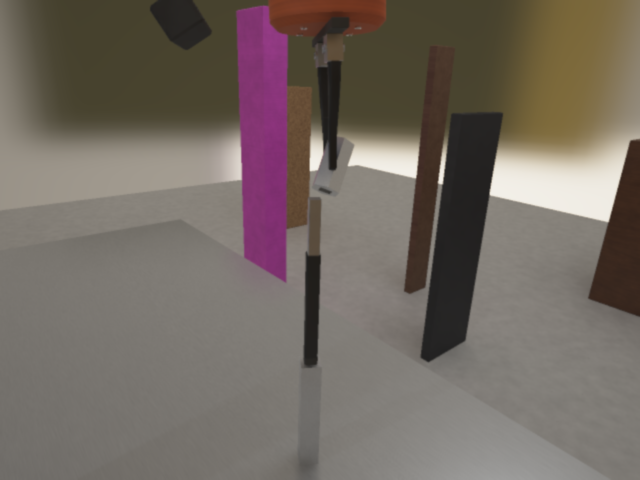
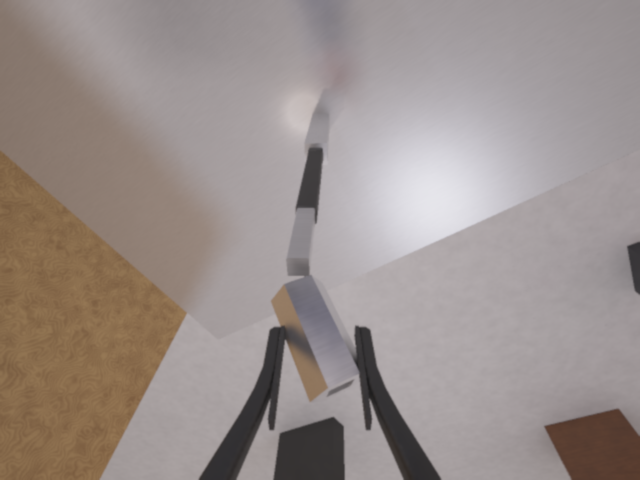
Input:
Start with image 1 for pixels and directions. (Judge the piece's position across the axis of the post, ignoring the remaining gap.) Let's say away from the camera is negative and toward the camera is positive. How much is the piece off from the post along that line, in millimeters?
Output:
-0.9 mm
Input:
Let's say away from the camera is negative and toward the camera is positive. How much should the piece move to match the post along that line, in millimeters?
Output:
+0.9 mm
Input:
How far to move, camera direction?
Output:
0.9 mm toward the camera.
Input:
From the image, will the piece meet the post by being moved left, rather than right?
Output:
Yes
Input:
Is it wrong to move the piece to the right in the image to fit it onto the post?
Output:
Yes
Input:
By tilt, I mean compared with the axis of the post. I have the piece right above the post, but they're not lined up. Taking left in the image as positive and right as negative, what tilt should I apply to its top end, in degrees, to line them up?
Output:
16.1°
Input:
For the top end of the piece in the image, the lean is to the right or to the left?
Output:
right
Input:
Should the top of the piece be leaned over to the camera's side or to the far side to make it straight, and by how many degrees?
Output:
To the camera's side, 30.0 degrees.
